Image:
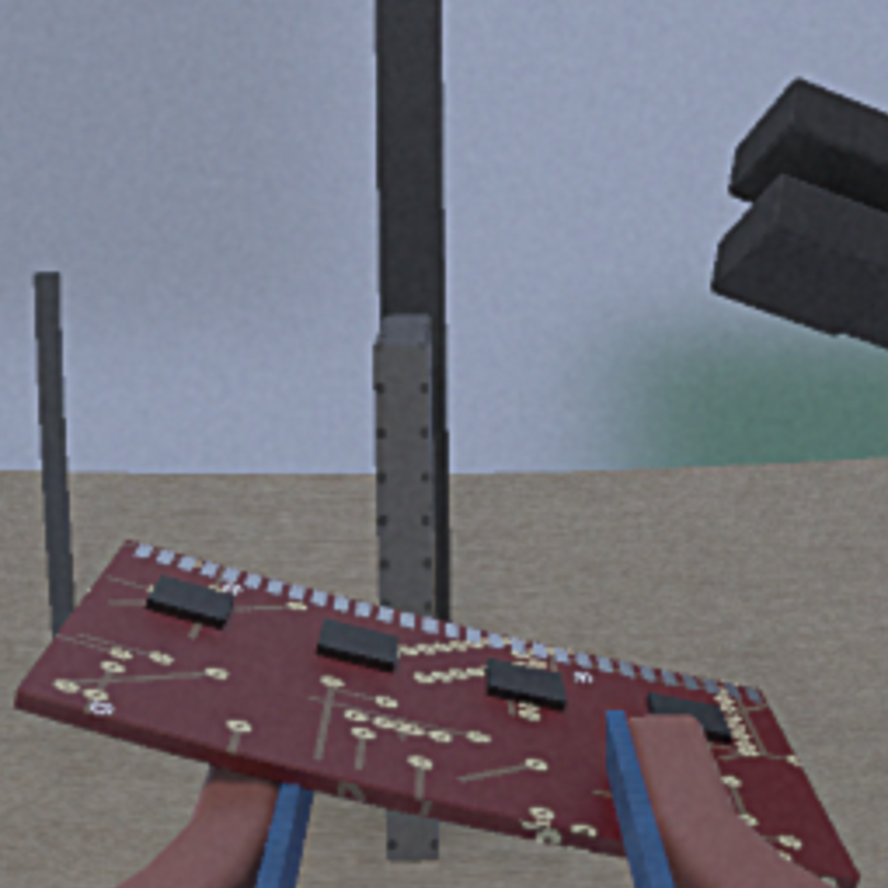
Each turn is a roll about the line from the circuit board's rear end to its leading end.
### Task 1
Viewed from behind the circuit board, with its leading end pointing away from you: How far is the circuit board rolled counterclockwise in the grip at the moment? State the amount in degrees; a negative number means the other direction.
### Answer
-15
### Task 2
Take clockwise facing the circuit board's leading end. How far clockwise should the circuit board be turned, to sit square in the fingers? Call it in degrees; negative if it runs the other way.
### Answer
+15
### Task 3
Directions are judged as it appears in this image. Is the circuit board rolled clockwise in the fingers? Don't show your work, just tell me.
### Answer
Yes
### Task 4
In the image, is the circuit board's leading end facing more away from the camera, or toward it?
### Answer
Away
